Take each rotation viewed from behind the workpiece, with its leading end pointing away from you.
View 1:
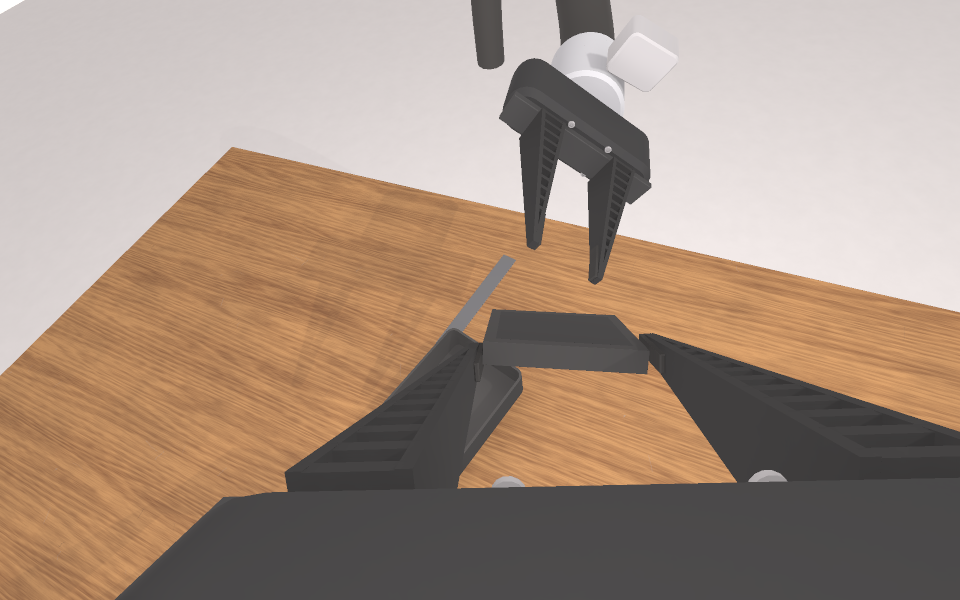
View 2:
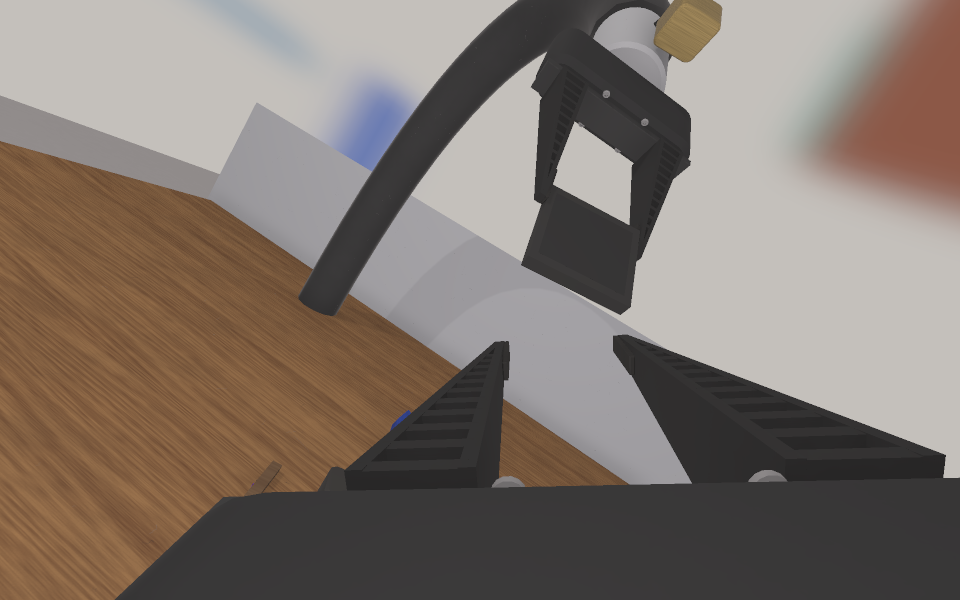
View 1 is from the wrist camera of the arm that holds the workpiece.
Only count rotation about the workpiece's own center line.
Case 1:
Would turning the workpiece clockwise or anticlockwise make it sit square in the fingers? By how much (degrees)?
6° anticlockwise
